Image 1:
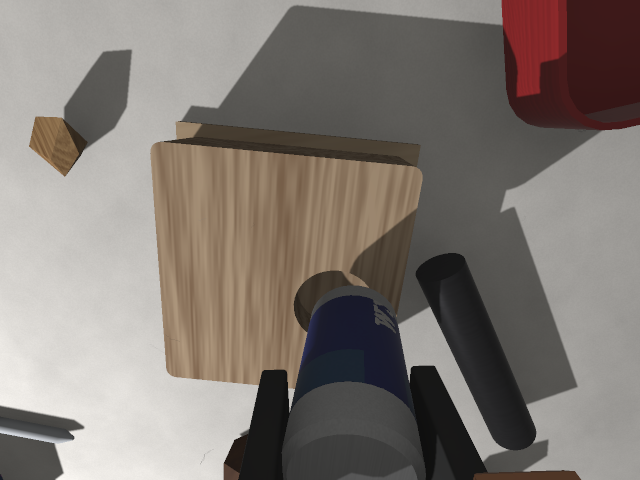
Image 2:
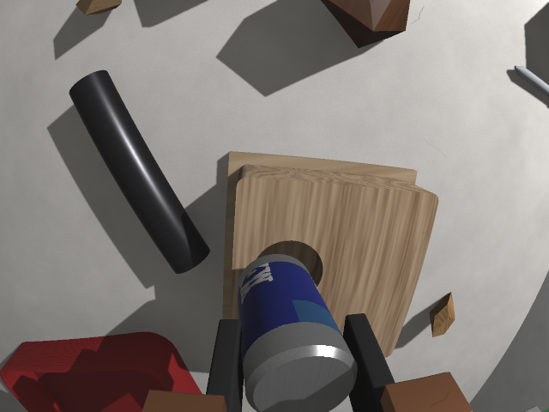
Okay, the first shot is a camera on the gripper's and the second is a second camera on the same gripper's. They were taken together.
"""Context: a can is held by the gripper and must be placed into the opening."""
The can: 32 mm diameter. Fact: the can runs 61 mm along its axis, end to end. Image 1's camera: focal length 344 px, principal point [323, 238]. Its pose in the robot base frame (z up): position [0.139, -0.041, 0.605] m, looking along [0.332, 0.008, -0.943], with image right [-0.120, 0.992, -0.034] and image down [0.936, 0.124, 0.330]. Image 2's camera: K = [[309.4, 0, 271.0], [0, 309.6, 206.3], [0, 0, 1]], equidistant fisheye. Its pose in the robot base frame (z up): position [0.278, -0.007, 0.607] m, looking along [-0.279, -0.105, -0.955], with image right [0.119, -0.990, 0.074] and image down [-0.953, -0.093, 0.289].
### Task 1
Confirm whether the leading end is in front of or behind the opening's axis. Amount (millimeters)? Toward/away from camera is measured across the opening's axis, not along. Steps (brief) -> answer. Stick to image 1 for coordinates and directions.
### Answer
Image 1: leading end at [353, 320], opening at [334, 307]
Image 2: leading end at [273, 285], opening at [288, 273]
Let g be the gap along the axis, d the offset away from image 1's camera, and s the offset to the right in image 1
s ≈ 7.3 mm
In image 1 it looks 4.6 mm out along the axis: 0.51 g + 0.86 d - 0.04 s = 4.6
In image 2 it looks 3.7 mm out along the axis: 0.5 g - 0.85 d - 0.16 s = 3.7
Solving: g = 9.7 mm, d = 0.0 mm
Answer: 0.0 mm
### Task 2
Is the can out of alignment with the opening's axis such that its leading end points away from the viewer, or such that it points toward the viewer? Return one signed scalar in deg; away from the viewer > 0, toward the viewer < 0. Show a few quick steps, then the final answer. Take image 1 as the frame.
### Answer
Leading end at [353, 320]
50 mm back along its center line: [351, 438]
If it were straight, that would be at [363, 435]
The difference has a component of 3.1 px away from the viewer
At about 3.11 px/mm, that's 3.1 / 3.11 = 1.0 mm
Its tail end leans asin(1.0 / 50) = 1° that way, so its leading end points toward the viewer
Answer: -1
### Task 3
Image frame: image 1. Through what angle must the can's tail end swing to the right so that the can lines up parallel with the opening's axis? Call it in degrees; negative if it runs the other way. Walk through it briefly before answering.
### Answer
Leading end at [353, 320]
50 mm back along its center line: [351, 438]
If it were straight, that would be at [363, 435]
The difference has a component of 12.1 px to the left
At about 4.14 px/mm, that's 12.1 / 4.14 = 2.9 mm
Its tail end leans asin(2.9 / 50) = 3° that way, so its leading end points to the right
Answer: 3
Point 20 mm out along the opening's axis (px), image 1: [334, 337]
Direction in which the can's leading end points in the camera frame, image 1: [0.09, -0.35, 0.93]
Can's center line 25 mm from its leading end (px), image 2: [283, 319]
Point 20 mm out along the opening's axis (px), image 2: [294, 296]
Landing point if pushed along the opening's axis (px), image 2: [272, 274]
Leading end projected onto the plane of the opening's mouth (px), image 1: [352, 307]
